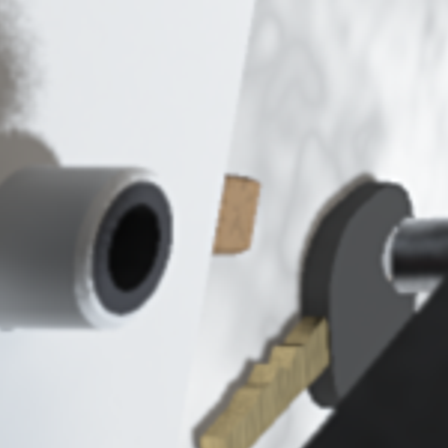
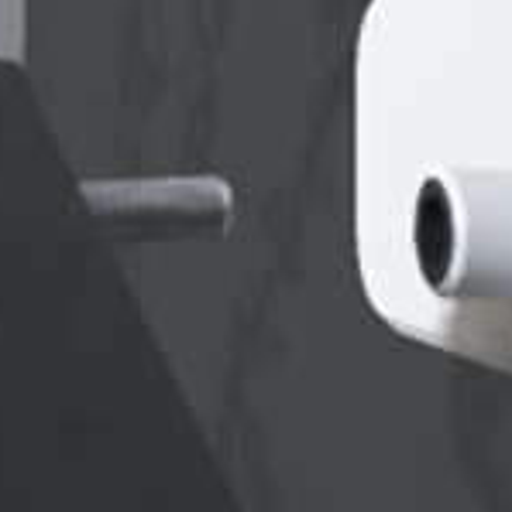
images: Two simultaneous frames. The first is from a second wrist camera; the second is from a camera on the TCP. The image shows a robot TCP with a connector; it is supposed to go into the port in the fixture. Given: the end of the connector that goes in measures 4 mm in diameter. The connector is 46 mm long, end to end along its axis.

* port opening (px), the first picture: (134, 247)
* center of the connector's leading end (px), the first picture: (396, 255)
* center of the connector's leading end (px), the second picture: (227, 206)
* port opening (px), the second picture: (433, 230)
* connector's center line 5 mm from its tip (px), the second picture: (151, 209)
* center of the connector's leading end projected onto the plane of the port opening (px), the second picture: (434, 216)
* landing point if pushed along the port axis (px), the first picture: (143, 251)
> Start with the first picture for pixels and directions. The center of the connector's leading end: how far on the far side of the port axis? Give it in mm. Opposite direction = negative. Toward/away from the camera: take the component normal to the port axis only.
1.0
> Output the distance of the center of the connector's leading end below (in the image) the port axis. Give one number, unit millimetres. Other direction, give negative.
0.2
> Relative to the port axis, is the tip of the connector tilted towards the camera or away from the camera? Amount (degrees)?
5.2° away
